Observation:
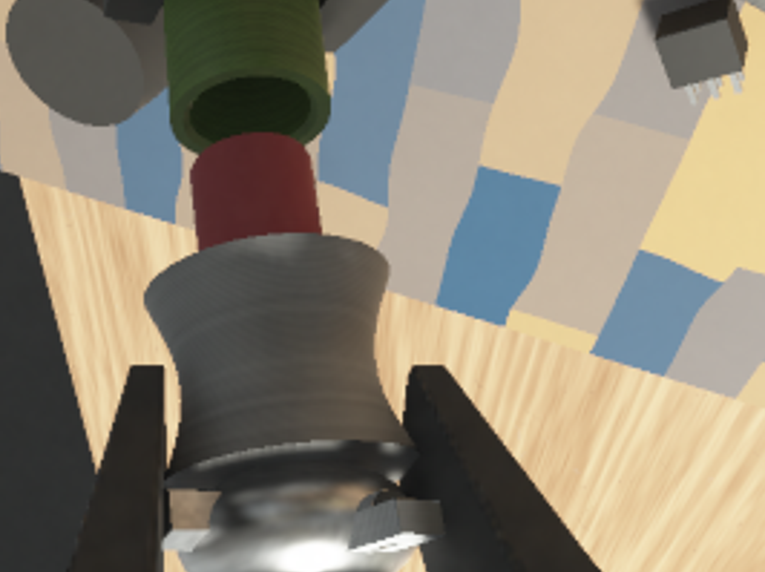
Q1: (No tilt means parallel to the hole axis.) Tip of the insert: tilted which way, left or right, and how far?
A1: 2° to the left
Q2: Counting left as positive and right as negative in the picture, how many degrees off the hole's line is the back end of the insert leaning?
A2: -2°
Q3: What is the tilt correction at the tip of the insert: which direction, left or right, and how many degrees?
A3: Right, 2°
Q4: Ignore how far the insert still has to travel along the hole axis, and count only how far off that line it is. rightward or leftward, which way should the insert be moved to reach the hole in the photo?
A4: rightward
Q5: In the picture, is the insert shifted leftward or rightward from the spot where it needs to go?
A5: It's shifted leftward.
